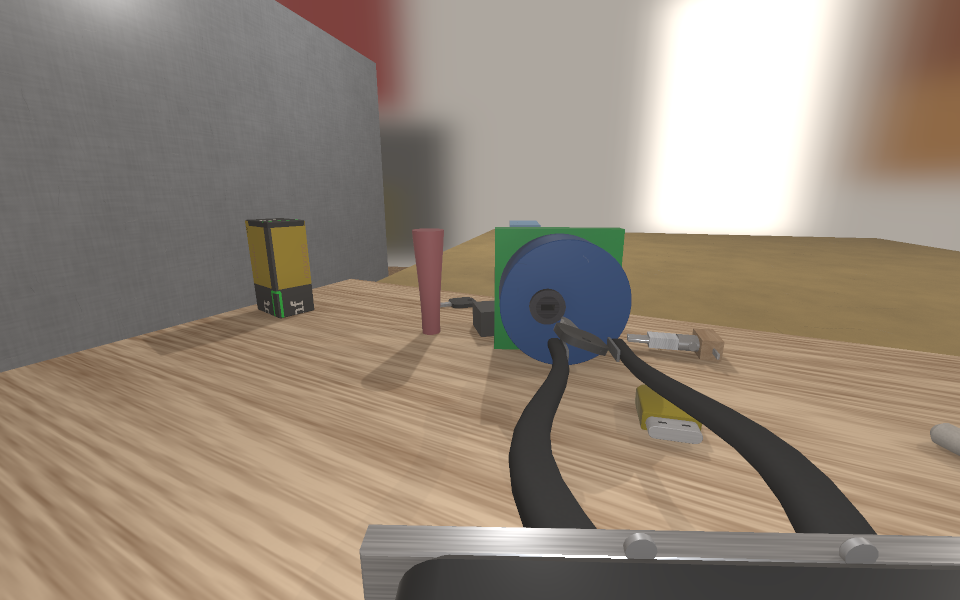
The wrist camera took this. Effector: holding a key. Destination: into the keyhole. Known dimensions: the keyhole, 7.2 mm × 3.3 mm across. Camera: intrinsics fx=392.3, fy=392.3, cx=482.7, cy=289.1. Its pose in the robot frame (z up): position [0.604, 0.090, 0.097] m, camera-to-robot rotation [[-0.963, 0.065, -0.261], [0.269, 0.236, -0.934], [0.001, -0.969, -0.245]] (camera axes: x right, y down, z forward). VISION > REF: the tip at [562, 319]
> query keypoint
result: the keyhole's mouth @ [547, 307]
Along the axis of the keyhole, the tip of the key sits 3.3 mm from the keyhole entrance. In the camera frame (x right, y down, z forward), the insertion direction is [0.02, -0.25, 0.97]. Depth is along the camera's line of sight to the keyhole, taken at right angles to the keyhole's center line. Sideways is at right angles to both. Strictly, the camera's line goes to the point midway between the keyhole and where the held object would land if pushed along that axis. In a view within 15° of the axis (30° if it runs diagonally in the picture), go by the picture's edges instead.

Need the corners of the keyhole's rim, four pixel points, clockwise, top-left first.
[541, 304], [554, 304], [554, 310], [540, 310]
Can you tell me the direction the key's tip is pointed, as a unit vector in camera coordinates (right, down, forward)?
[-0.05, -0.21, 0.98]
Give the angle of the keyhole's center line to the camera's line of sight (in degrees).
19°
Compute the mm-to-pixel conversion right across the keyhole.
1.9
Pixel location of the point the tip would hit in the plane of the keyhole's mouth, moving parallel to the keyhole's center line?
[561, 317]
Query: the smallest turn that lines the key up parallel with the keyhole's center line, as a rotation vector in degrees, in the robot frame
[-2, 1, -4]
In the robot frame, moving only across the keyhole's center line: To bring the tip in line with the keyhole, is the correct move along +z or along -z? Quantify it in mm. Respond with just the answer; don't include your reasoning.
+z, 5 mm
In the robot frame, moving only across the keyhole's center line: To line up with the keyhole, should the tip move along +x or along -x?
+x
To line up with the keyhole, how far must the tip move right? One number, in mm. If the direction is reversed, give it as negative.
-4
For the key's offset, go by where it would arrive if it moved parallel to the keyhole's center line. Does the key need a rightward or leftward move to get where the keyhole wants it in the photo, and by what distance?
Leftward, 4 mm
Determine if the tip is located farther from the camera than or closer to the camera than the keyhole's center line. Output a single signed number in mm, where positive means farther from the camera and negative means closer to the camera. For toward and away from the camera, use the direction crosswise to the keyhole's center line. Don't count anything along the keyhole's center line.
+8
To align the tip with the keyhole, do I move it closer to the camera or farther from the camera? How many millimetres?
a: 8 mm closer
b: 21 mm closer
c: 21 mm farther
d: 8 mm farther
a
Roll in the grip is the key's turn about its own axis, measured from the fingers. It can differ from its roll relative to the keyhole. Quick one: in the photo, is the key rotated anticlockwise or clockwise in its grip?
It's rotated clockwise in its grip.
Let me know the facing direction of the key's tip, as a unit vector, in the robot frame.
[-0.22, -0.98, -0.04]
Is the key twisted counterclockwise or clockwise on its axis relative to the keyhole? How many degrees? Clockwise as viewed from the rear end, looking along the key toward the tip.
clockwise, 20°
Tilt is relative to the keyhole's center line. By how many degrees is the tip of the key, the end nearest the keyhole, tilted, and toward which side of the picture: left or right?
5° to the left
